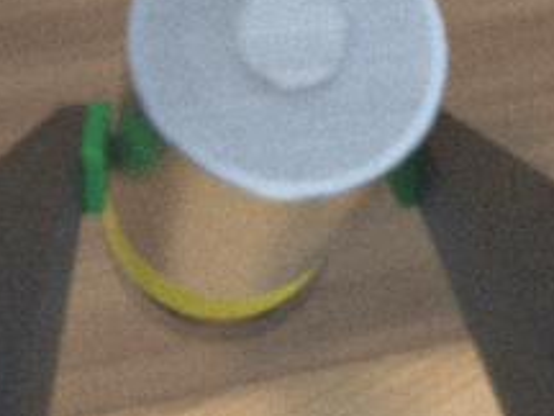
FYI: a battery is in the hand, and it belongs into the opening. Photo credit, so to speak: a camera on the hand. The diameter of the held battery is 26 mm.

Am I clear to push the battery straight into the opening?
Not yet. Swing the battery's top 4° left and 5° toward the bottom of the picture, pivoting on its lower end. Move the battery 1.4 mm right and 2.1 mm toward the top of the picture. Then slide it straight in.
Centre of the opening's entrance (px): [220, 228]
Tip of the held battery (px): [218, 205]
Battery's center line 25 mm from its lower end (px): [248, 137]
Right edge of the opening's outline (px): [318, 229]
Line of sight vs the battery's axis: 17°
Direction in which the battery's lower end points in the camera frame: [-0.16, 0.30, 0.94]
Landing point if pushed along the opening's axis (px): [209, 243]
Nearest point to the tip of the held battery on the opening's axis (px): [231, 188]
